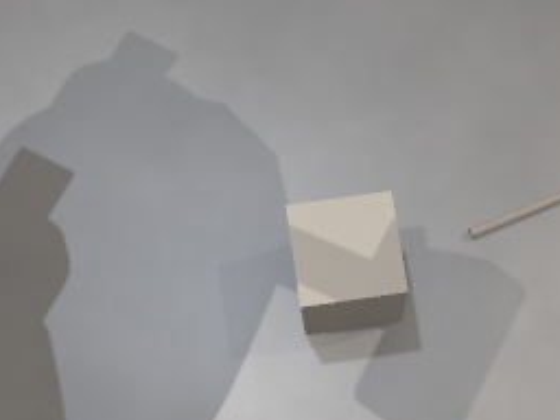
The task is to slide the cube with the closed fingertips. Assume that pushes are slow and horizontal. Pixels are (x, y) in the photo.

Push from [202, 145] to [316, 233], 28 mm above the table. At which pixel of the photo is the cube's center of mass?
[346, 266]

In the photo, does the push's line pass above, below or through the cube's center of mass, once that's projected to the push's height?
Through it

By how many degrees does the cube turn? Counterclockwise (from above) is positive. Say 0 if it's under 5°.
0
